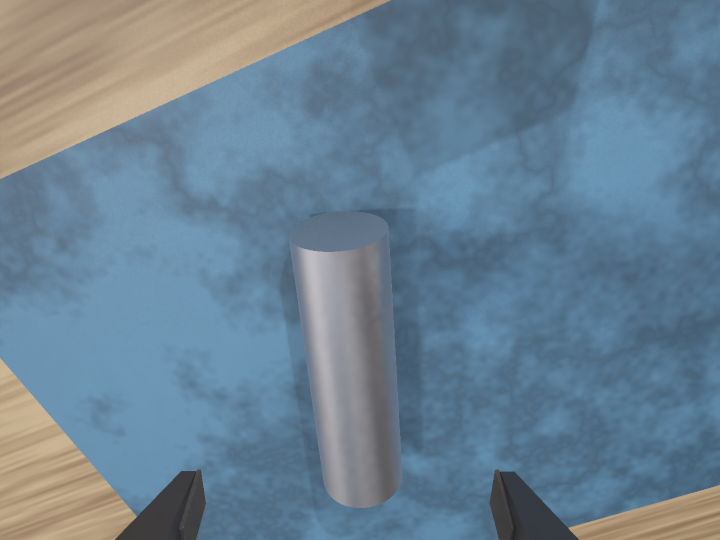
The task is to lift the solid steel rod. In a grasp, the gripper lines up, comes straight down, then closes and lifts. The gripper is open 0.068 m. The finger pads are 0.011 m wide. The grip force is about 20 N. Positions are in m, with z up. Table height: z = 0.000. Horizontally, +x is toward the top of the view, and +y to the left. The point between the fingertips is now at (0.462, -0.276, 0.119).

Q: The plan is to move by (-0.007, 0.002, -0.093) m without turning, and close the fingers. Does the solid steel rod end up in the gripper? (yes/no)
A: no

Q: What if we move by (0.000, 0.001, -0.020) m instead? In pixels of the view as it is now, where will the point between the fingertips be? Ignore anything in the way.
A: (344, 426)

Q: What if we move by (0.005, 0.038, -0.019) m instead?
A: (201, 418)
